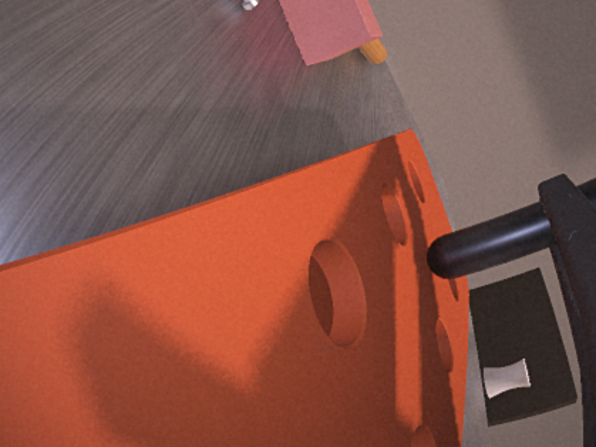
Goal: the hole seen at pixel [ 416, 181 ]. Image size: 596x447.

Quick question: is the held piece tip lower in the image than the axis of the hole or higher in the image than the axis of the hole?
lower
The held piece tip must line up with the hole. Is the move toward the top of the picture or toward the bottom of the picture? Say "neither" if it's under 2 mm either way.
up
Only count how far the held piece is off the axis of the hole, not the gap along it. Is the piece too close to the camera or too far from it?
Too close
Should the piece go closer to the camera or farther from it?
Farther
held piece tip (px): (428, 262)
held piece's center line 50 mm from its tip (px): (574, 212)
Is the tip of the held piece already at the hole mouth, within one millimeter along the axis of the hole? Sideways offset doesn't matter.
yes
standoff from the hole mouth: 0.1 mm
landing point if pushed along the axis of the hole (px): (427, 262)
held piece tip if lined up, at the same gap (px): (417, 181)
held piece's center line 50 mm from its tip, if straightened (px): (574, 212)
